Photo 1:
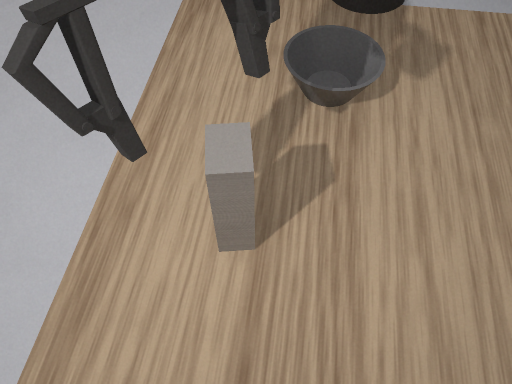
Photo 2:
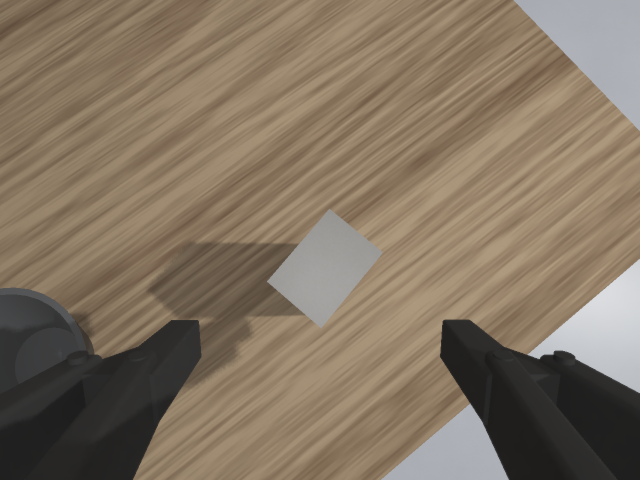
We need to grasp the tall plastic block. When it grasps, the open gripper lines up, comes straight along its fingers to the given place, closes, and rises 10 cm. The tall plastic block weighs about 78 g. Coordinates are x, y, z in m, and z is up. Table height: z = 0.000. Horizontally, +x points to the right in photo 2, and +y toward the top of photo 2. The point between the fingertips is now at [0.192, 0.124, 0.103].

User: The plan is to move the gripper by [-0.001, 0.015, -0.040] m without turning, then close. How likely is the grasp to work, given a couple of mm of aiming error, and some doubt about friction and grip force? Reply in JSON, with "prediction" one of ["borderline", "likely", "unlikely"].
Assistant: {"prediction": "borderline"}

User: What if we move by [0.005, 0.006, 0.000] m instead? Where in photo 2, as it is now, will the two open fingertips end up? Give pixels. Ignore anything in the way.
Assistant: [215, 319] and [454, 319]

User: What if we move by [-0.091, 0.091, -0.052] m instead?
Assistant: [66, 144] and [221, 144]

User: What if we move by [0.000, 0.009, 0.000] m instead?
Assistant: [201, 312] and [439, 312]

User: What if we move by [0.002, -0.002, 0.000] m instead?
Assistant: [205, 344] and [447, 344]

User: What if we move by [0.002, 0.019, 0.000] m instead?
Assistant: [209, 280] and [445, 280]

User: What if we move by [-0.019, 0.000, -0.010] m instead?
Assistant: [155, 336] and [378, 336]

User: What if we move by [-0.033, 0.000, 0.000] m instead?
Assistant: [99, 339] and [340, 339]

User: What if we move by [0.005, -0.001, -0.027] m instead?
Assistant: [235, 333] and [432, 333]
